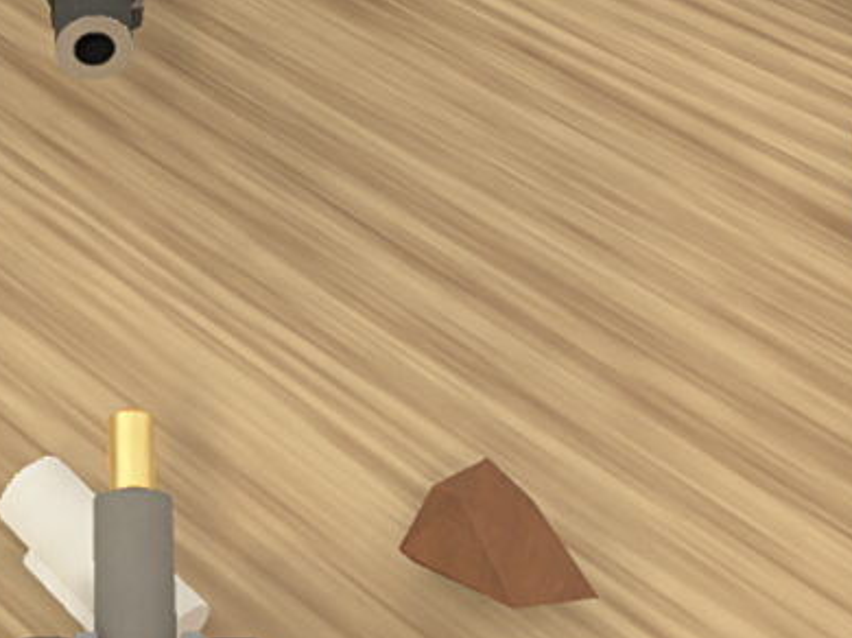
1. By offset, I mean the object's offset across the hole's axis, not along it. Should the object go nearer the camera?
Yes
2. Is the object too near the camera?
No
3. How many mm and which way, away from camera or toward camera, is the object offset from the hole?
1.7 mm away from the camera.
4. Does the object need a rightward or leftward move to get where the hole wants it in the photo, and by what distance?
Leftward, 2.4 mm
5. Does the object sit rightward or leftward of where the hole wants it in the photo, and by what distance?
Rightward, 2.4 mm
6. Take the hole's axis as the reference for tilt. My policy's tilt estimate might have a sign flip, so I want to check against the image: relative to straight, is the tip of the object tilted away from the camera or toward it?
The tip is tilted toward the camera.
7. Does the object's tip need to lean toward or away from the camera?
It needs to lean away from the camera.
